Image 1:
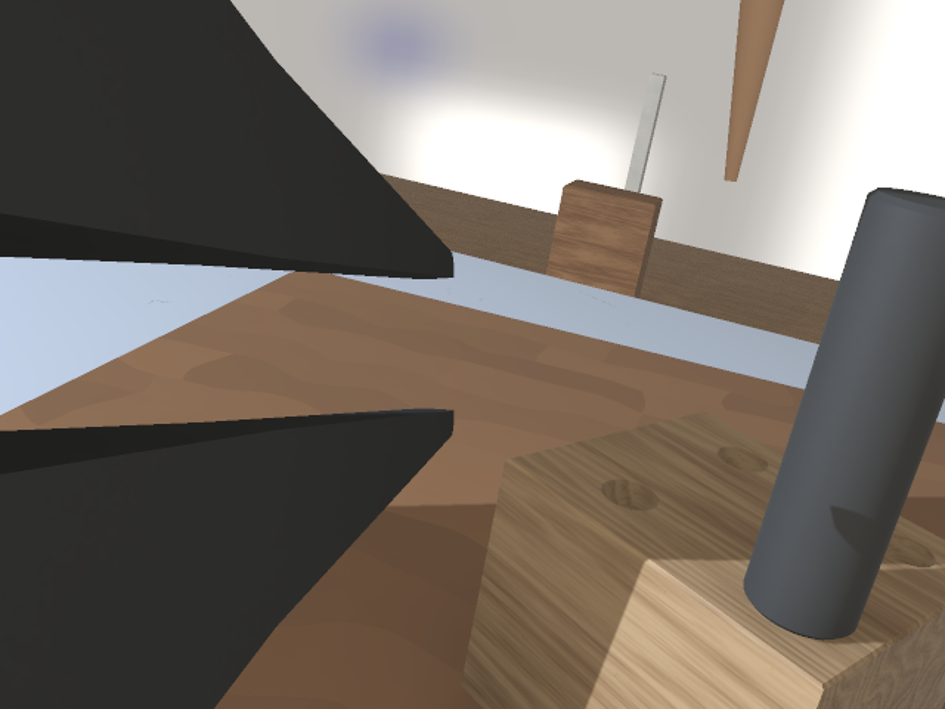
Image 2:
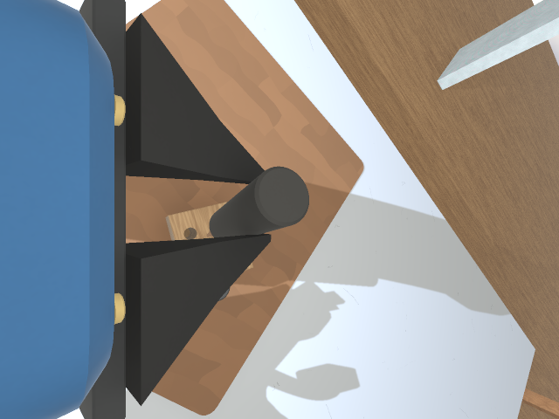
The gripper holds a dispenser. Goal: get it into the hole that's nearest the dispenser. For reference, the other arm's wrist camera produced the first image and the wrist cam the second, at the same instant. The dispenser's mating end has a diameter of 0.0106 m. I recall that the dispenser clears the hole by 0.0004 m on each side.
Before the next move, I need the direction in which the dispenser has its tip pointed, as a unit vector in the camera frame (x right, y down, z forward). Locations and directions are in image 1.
[-0.11, 0.96, 0.24]

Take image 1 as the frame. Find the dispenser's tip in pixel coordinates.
[730, 181]

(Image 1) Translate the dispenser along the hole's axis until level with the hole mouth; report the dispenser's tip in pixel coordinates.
[647, 493]

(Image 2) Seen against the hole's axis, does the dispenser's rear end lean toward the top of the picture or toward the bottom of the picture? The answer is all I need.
Up

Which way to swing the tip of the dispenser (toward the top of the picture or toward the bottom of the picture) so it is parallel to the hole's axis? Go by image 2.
Up

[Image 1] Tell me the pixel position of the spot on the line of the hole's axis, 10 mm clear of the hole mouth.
[641, 449]

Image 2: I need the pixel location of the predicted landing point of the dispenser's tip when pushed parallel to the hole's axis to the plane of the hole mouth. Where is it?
[195, 233]

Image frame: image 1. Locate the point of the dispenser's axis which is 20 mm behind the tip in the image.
[751, 61]

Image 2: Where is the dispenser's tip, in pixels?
[208, 235]

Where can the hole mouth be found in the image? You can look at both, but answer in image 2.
[190, 233]

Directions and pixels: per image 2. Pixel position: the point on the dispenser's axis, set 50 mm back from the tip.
[225, 226]

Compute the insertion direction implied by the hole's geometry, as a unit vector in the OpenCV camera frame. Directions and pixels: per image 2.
[-0.45, 0.07, 0.89]

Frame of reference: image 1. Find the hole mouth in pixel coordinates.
[629, 494]

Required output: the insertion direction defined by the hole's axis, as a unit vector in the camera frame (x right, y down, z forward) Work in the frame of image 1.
[-0.16, 0.92, 0.35]

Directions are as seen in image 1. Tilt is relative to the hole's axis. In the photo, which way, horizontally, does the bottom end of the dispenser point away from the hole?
Right

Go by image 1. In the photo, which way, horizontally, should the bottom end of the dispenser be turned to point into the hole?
Left
